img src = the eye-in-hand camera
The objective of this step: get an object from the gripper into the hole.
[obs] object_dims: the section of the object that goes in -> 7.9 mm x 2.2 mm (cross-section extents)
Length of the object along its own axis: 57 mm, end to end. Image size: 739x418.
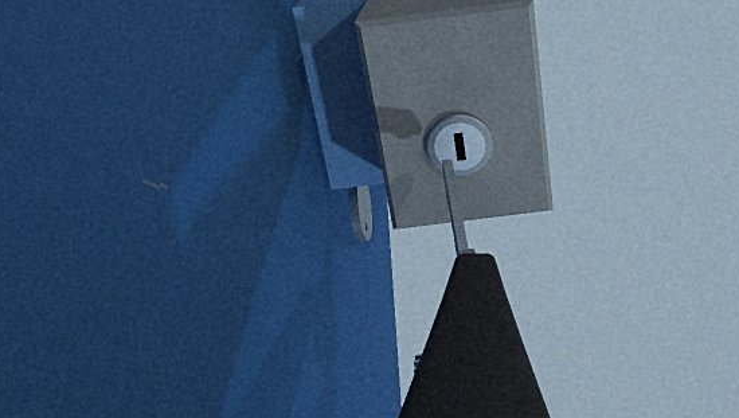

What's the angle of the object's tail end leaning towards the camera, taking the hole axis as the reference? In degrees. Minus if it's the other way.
-22.8
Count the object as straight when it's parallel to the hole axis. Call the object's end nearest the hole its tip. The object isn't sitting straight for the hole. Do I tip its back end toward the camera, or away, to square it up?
Toward
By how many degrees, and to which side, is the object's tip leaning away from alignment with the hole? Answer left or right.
8.2 degrees, left
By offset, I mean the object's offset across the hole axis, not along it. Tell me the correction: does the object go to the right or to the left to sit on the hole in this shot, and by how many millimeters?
To the right, 3.6 millimeters
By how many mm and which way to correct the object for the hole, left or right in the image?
3.6 mm right
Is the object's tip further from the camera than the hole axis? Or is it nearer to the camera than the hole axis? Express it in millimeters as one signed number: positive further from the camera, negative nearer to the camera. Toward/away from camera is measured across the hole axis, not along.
0.3
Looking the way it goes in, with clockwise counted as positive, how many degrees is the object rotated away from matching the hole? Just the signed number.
+5.8
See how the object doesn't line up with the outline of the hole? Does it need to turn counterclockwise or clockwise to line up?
counterclockwise
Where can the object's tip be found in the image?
(446, 162)
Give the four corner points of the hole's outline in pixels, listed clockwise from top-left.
(453, 133), (462, 132), (466, 159), (457, 161)
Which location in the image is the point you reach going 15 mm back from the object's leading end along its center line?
(454, 207)
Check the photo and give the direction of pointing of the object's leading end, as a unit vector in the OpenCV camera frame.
[-0.16, -0.67, 0.72]
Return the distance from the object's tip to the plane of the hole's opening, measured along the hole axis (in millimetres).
9.6 mm
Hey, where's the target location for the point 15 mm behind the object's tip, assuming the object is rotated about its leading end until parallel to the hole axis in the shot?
(445, 188)
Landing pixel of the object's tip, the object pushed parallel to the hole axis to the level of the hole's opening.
(446, 147)
